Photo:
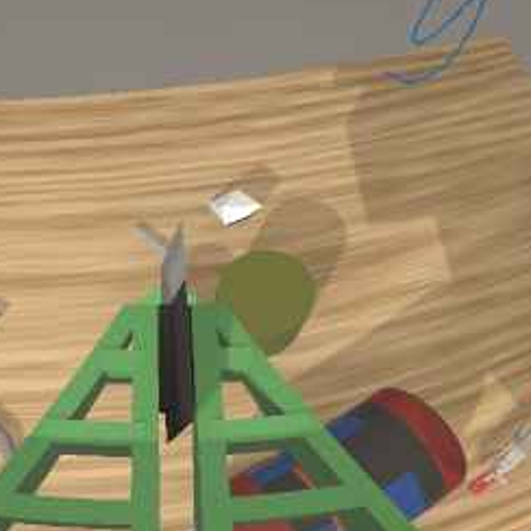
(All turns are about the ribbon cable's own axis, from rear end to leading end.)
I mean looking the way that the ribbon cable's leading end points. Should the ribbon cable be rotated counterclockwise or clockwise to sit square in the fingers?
Counterclockwise
